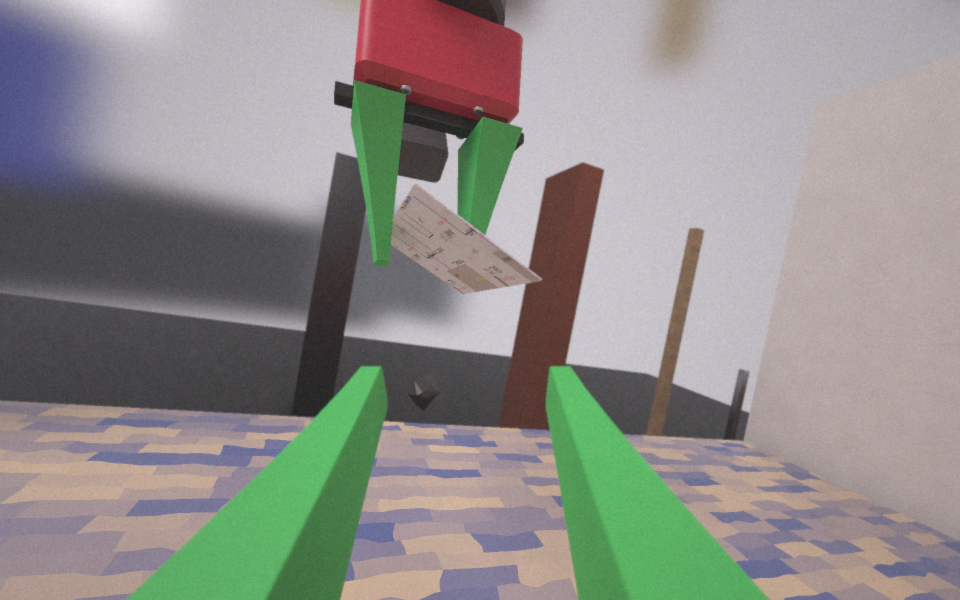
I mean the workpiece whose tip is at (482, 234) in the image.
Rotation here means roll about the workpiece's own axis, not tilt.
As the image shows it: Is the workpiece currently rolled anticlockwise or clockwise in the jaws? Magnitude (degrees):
28° clockwise
